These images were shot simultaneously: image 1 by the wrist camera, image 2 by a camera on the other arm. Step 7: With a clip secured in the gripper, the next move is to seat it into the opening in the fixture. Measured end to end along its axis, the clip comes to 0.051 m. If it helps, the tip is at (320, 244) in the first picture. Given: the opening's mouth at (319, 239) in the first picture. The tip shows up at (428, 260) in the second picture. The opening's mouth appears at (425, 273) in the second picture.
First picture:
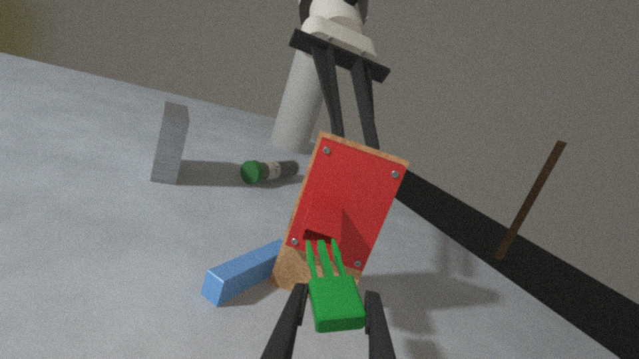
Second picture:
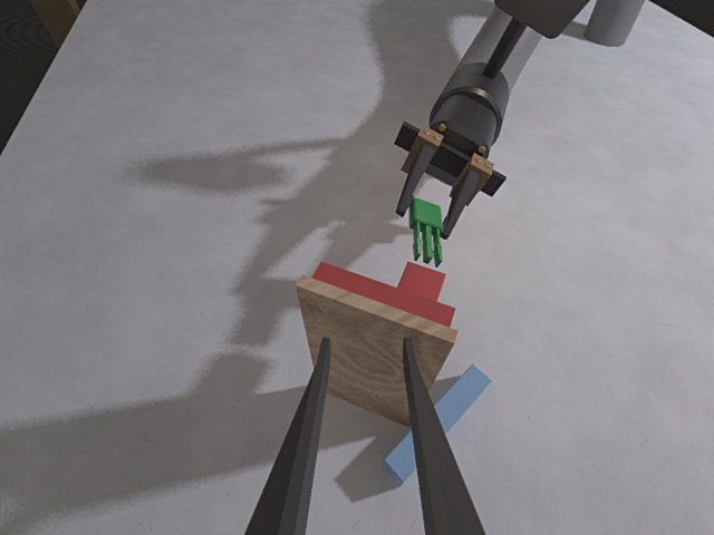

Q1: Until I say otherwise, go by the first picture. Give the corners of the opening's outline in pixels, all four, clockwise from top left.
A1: (305, 228), (336, 238), (332, 250), (301, 239)
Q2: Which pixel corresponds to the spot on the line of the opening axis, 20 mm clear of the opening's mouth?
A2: (315, 257)
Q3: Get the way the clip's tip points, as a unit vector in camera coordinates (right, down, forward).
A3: [-0.16, -0.46, 0.87]
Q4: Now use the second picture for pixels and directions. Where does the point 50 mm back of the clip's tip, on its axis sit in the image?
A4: (424, 206)
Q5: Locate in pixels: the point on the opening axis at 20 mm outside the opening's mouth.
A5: (434, 248)
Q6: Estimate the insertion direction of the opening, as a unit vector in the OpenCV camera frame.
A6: [-0.36, 0.74, -0.56]
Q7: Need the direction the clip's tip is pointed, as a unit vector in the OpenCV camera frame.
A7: [-0.06, 0.73, -0.68]
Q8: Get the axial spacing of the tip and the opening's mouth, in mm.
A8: 8 mm
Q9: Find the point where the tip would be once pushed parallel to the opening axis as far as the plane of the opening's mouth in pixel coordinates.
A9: (424, 271)
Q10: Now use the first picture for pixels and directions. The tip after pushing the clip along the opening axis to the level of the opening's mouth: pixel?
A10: (321, 237)
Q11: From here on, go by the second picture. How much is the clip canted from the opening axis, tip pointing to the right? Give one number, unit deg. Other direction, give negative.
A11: 17
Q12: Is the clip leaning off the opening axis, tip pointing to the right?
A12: Yes
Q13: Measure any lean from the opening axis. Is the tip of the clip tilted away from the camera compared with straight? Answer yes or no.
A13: no
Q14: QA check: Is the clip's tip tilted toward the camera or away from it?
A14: The tip is tilted 8° toward the camera.
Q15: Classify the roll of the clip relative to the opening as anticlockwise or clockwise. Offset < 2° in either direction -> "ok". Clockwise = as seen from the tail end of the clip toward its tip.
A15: Anticlockwise
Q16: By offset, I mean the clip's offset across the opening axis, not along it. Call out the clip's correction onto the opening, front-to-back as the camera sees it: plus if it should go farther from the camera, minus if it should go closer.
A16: +1 mm
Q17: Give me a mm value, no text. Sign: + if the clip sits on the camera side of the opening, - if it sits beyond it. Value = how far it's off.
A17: 1
